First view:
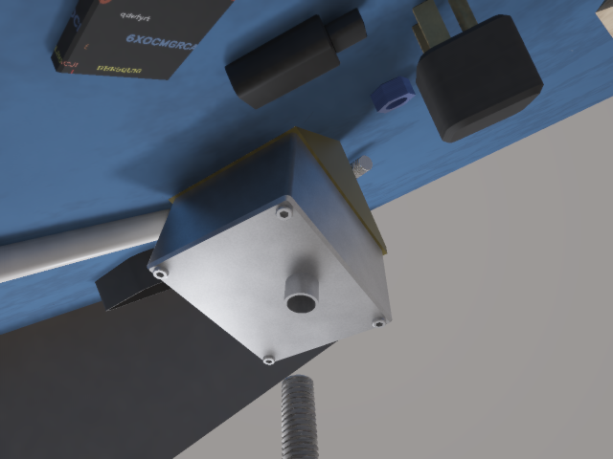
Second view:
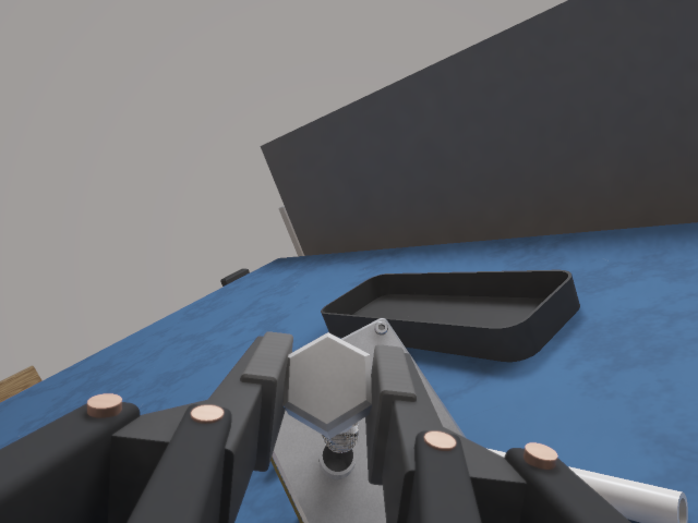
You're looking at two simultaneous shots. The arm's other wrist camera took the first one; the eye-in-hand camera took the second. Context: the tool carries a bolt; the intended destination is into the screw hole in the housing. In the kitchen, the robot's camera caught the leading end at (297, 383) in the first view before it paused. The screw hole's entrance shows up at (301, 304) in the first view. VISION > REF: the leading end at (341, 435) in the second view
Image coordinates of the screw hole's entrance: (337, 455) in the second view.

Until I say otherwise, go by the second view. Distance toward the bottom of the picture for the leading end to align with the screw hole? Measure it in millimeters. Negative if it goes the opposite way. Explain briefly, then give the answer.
Leading end at (341, 435), screw hole at (337, 455)
Gap along the axis ≈ 36.1 mm
Pushed straight in, it lands at (337, 455)
Its miss has a component of 0.2 px toward the bottom of the picture
Scale that way ≈ 2.63 px/mm
Offset = 0.2 / 2.63 = 0.1 mm
So: -0.1
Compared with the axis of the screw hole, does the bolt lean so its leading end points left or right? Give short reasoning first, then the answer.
Leading end at (341, 435)
50 mm back along its center line: (332, 400)
If it were straight, that would be at (348, 390)
The difference has a component of 15.4 px left
At about 3.98 px/mm, that's 15.4 / 3.98 = 3.9 mm
Its rear end leans asin(3.9 / 50) = 4° that way, so its leading end points right
So: right
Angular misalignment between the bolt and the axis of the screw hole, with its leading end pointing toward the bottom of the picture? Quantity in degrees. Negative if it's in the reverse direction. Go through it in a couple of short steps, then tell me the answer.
Leading end at (341, 435)
50 mm back along its center line: (332, 400)
If it were straight, that would be at (348, 390)
The difference has a component of 10.1 px toward the bottom of the picture
At about 3.95 px/mm, that's 10.1 / 3.95 = 2.6 mm
Its rear end leans asin(2.6 / 50) = 3° that way, so its leading end points toward the top of the picture
So: -3
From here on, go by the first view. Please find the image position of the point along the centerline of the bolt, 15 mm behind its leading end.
(299, 423)
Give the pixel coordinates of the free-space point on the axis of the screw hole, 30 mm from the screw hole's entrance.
(298, 368)
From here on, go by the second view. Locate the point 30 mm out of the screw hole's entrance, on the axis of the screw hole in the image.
(340, 438)
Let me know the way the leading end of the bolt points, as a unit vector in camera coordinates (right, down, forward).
[0.03, 0.48, 0.88]
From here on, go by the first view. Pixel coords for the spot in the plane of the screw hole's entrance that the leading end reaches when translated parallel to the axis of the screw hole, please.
(301, 304)
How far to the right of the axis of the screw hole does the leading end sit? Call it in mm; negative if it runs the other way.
+0.1
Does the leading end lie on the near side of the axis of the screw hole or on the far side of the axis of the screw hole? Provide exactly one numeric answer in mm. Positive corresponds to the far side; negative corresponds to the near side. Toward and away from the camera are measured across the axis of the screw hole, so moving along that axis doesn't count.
-0.1
